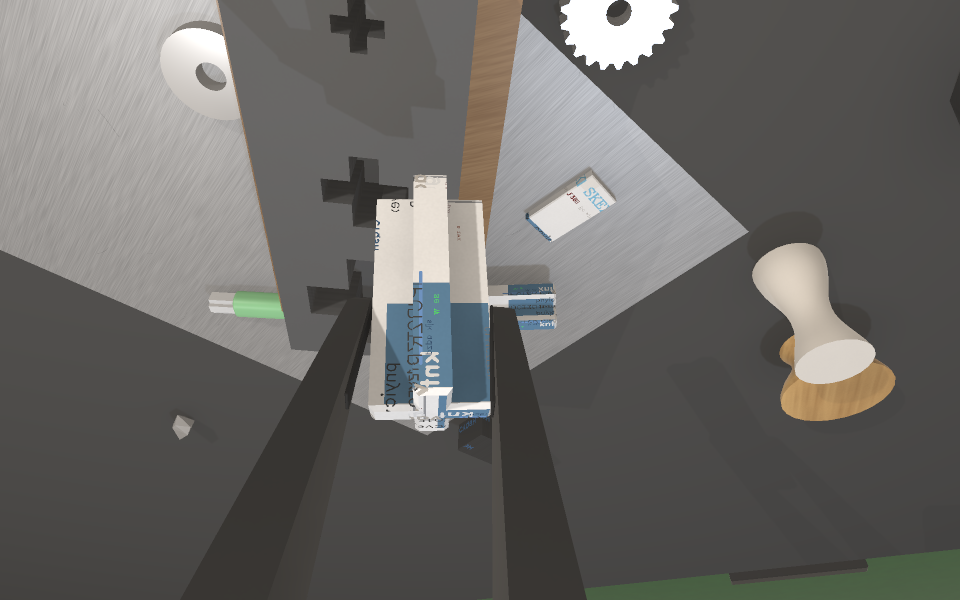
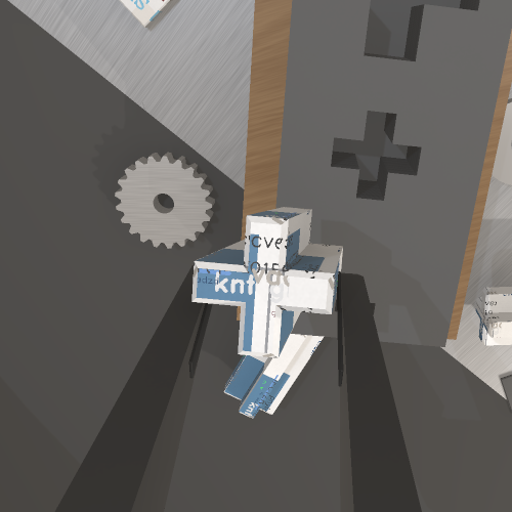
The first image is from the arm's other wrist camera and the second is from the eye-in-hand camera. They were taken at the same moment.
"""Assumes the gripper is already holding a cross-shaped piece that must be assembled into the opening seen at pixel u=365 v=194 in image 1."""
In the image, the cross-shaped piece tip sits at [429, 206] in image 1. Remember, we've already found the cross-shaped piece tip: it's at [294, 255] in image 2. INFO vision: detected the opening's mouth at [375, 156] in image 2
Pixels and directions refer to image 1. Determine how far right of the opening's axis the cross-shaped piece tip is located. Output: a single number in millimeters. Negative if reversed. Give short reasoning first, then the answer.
Leading end at [429, 206], opening at [365, 194]
Gap along the axis ≈ 35.6 mm
Pushed straight in, it lands at [438, 138]
Its miss has a component of 60.9 px right
Scale that way ≈ 3.0 px/mm
Offset = 60.9 / 3.0 = 20.3 mm
=> +20.3

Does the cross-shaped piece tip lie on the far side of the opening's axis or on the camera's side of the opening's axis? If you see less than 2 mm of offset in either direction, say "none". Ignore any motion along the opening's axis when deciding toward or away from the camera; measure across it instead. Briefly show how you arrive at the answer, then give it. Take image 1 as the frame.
Image 1: leading end at [429, 206], opening at [365, 194]
Image 2: leading end at [294, 255], opening at [375, 156]
Let g be the gap along the axis, d the offset away from image 1's camera, and s the offset to the right in image 1
s ≈ 20.3 mm
In image 1 it looks -1.9 mm out along the axis: 0.62 g + 0.78 d - 0.06 s = -1.9
In image 2 it looks 16.6 mm out along the axis: 0.22 g - 0.74 d - 0.63 s = 16.6
Solving: g = 35.6 mm, d = -29.1 mm
=> camera's side

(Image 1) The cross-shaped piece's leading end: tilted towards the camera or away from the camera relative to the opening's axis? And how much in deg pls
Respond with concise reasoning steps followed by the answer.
Leading end at [429, 206]
50 mm back along its center line: [431, 371]
If it were straight, that would be at [412, 344]
The difference has a component of 29.9 px away from the camera
At about 2.65 px/mm, that's 29.9 / 2.65 = 11.3 mm
Its back end leans asin(11.3 / 50) = 13° that way, so its leading end points towards the camera
=> 13° towards

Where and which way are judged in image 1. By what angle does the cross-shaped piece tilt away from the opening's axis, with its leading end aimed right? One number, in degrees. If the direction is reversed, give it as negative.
-8
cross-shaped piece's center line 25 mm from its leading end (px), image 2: [284, 266]
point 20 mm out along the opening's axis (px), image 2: [381, 169]
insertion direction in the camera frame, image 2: [-0.02, -0.38, 0.93]
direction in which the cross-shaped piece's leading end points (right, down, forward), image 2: [0.05, -0.13, 0.99]
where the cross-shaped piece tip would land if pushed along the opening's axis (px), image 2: [298, 219]

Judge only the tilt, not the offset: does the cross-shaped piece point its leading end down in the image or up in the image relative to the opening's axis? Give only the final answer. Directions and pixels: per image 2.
down

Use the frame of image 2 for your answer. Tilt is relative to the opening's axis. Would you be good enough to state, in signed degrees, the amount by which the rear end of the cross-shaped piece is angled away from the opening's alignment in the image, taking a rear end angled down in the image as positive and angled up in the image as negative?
-15°
